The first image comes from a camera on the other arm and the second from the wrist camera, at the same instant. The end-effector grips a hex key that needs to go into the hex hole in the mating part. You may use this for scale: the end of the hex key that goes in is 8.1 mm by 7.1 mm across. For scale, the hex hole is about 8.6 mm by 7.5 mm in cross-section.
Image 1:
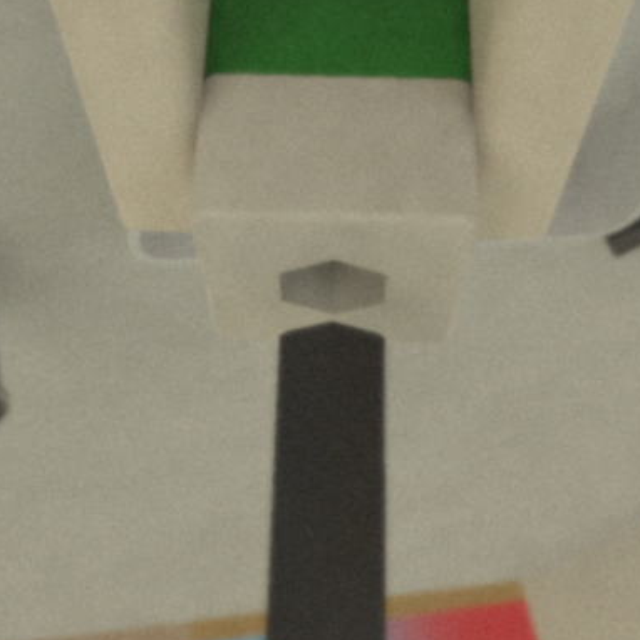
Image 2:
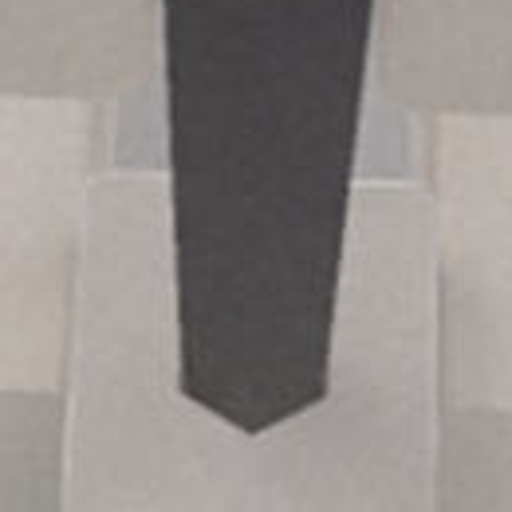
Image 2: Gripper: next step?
It's lined up and straight, so push it straight in.

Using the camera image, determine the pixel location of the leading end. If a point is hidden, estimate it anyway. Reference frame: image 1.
(332, 342)

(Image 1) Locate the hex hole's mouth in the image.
(333, 288)

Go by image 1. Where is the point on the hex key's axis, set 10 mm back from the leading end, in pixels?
(329, 485)

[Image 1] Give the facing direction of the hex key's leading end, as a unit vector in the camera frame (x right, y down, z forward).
[0.02, -0.90, 0.43]

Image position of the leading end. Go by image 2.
(255, 325)

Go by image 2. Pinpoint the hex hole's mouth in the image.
(254, 353)

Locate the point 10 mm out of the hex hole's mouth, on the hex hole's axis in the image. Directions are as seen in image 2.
(257, 282)

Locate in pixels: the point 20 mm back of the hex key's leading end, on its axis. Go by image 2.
(261, 160)

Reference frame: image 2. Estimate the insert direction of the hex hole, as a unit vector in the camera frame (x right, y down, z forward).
[-0.03, 0.36, 0.93]

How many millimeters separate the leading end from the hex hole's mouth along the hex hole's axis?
4 mm

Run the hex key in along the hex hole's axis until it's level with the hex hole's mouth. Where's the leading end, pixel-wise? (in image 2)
(254, 353)

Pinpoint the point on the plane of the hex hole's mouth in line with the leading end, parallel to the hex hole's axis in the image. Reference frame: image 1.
(333, 288)
